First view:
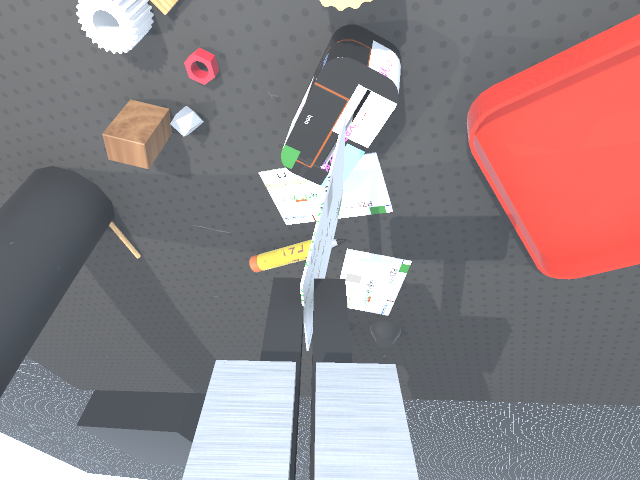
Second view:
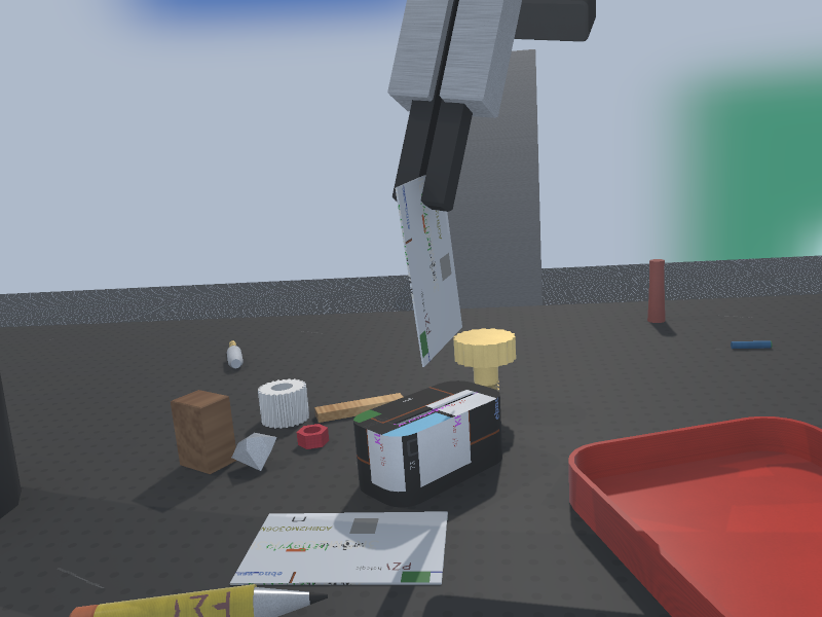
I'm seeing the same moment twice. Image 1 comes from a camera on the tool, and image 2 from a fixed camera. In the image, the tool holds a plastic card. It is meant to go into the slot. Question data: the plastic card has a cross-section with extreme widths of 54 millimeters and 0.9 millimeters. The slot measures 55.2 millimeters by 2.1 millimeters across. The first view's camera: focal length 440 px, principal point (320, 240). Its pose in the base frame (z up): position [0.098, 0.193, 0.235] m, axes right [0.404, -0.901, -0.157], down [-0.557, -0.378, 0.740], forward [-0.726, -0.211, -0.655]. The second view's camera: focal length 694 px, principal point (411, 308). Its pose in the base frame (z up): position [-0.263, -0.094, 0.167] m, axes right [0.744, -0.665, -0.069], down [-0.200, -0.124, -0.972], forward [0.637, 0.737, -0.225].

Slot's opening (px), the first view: (344, 132)
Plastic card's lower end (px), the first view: (343, 160)
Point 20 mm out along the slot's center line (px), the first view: (339, 155)
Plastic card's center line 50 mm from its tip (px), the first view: (323, 244)
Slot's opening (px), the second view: (437, 407)
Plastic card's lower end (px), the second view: (443, 346)
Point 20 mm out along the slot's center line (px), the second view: (435, 370)
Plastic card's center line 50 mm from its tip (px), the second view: (430, 251)
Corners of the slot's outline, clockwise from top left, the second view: (396, 422), (472, 392), (475, 392), (398, 423)
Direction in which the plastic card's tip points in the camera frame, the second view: [0.15, 0.94, 0.30]
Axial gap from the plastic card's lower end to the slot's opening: 31.2 mm
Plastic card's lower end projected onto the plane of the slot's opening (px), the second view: (447, 403)
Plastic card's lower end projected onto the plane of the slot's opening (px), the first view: (350, 123)
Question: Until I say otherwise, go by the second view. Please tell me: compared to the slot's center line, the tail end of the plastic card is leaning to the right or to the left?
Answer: Left
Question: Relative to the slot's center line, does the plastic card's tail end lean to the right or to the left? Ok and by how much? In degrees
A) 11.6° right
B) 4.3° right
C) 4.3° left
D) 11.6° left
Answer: C
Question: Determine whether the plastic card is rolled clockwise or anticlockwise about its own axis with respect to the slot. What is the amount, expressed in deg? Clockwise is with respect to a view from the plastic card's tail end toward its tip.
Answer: Anticlockwise, 23.9°
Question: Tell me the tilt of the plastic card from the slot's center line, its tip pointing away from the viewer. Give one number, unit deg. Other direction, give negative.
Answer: 4.5
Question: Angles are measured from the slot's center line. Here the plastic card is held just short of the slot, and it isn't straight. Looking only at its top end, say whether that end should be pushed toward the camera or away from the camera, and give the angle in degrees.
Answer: Away from the camera, 4.5°
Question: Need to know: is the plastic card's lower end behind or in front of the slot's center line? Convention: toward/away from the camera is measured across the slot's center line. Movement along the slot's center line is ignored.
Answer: Behind
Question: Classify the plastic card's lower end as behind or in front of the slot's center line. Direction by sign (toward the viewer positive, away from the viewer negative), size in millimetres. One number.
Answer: -4.1
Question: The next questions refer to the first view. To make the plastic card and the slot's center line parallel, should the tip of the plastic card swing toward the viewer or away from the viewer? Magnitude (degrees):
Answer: Away, 6.0°
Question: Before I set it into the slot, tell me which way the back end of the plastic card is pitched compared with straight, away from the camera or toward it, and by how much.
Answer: Away from the camera by 6.0°
